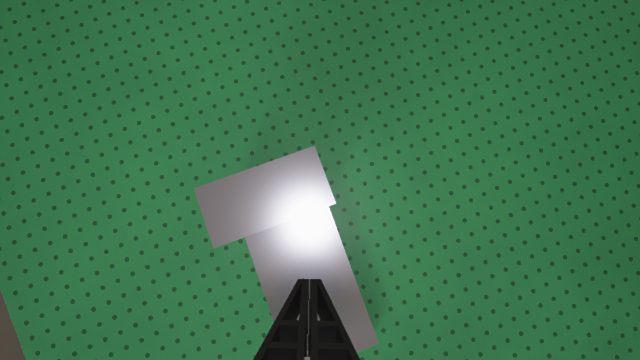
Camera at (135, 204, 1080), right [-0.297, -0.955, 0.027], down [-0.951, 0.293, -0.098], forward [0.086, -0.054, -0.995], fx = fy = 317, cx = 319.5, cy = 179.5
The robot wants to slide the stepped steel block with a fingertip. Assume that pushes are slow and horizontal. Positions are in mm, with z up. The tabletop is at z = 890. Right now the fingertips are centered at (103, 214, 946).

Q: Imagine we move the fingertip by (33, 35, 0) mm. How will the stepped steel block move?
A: It slides, and turns clockwise by about 10° (seen from above).
